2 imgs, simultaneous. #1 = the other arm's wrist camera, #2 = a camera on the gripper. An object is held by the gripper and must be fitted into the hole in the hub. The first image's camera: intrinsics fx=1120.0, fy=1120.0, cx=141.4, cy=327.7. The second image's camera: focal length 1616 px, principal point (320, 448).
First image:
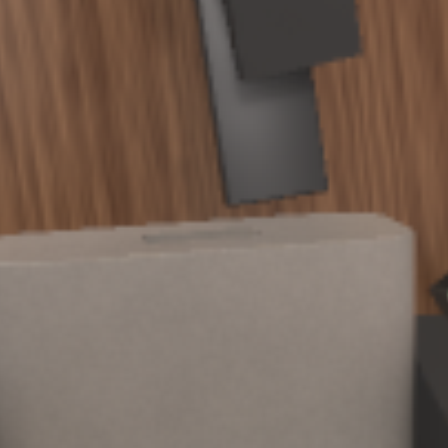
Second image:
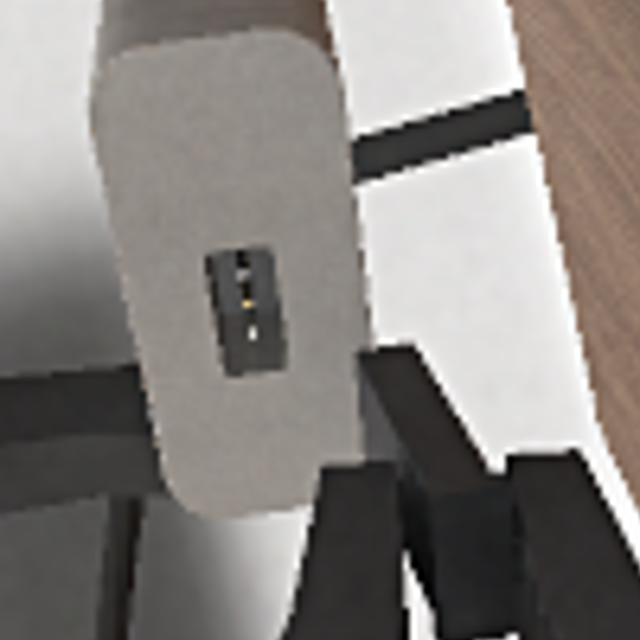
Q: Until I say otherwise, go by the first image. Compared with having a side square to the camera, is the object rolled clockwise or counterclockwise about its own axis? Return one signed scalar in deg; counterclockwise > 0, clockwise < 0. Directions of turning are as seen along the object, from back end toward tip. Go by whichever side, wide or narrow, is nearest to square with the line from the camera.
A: 7.6

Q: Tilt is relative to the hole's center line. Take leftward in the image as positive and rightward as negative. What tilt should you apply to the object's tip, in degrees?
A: 6.3°

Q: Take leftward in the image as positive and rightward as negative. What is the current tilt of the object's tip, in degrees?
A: -6.3°

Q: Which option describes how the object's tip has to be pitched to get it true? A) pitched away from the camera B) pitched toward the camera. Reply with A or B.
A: A

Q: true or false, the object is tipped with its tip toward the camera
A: true

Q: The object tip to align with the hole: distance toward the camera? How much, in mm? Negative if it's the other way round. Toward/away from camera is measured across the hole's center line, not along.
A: 12.5

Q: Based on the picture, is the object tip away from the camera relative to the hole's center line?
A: yes

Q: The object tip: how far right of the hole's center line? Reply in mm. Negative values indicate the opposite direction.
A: 8.4
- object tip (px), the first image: (275, 199)
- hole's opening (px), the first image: (201, 235)
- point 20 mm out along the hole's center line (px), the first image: (192, 43)
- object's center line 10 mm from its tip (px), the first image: (262, 114)
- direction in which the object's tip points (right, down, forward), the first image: [0.16, 0.98, 0.10]
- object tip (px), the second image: (389, 405)
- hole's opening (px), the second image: (247, 313)
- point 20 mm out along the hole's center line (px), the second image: (256, 442)
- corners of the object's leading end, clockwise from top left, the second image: (353, 349), (415, 339), (423, 459), (363, 470)
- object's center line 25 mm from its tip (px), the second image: (465, 551)
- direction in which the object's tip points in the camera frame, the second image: [-0.19, -0.46, 0.87]
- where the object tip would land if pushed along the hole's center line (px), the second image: (386, 394)
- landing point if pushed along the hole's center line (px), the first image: (275, 215)

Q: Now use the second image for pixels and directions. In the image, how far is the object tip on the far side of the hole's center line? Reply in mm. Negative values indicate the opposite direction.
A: 10.1
